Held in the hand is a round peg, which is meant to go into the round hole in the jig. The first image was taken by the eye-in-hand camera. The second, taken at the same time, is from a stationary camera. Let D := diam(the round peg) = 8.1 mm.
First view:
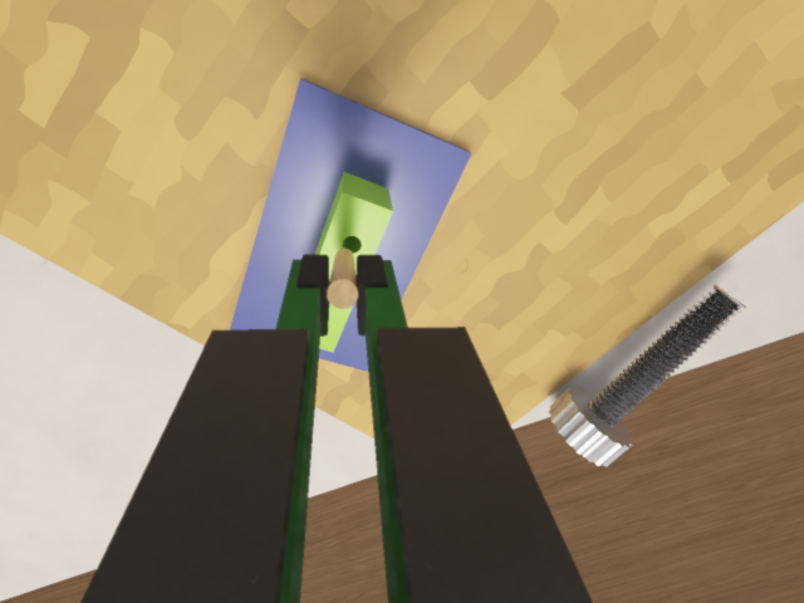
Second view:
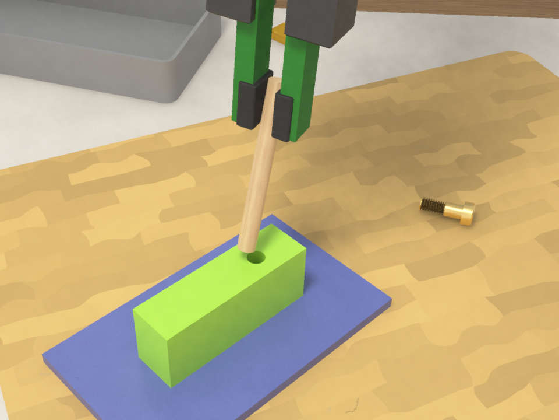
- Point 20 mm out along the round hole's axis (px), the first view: [351, 265]
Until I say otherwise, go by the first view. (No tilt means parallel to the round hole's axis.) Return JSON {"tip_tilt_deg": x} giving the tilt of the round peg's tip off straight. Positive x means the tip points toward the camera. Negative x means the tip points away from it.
{"tip_tilt_deg": -18.4}
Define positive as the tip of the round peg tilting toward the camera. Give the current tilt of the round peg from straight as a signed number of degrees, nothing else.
-18.4
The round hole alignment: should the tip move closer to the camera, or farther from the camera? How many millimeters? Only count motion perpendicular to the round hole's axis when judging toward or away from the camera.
Closer, 3.2 mm
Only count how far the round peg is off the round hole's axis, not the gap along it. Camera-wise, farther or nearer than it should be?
Farther
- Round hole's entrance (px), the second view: [256, 257]
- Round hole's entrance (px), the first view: [352, 244]
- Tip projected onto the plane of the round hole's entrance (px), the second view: [246, 259]
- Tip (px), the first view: [344, 257]
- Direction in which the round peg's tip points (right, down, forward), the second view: [-0.19, 0.89, 0.41]
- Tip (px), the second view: [246, 248]
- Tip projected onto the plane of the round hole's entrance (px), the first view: [344, 251]
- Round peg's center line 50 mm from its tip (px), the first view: [343, 277]
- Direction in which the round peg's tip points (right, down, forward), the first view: [-0.12, -0.22, 0.97]
